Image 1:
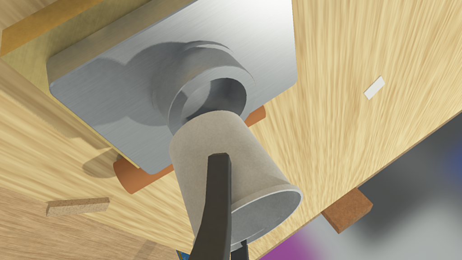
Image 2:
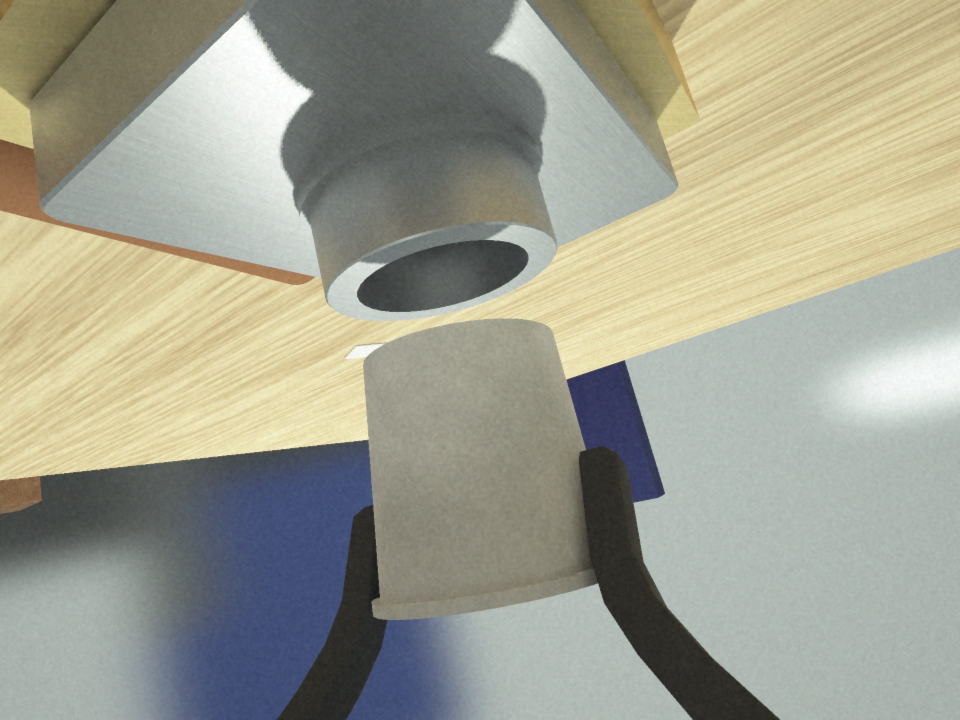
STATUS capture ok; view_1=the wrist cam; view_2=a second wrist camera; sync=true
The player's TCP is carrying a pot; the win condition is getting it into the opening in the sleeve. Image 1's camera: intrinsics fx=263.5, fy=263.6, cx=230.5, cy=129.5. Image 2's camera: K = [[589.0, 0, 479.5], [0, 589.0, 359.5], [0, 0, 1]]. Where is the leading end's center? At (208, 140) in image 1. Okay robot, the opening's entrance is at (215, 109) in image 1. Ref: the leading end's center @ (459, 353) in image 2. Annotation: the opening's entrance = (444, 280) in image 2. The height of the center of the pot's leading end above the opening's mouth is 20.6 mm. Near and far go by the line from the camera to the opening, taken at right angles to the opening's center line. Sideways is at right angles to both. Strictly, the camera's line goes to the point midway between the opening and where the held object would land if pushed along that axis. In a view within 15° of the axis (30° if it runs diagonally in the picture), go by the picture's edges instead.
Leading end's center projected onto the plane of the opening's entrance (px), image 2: (435, 257)

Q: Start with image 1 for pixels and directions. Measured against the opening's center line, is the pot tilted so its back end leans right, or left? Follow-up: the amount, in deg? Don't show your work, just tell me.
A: 5° left

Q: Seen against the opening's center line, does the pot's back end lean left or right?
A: Left
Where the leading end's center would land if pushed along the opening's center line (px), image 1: (190, 114)
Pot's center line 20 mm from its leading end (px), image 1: (225, 174)
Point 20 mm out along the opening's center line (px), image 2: (464, 363)
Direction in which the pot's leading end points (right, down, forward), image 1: [-0.42, -0.69, 0.58]
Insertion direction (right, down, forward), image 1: [-0.48, -0.64, 0.60]

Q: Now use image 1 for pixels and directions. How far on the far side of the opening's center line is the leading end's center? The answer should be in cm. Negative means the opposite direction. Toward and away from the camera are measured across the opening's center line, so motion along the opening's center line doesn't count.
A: -0.79

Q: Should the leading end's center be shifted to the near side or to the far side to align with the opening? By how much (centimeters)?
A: 0.79 cm to the far side

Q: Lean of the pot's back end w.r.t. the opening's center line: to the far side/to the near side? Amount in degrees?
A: 1° to the far side
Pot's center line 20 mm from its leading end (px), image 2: (476, 454)
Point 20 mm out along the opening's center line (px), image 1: (233, 133)
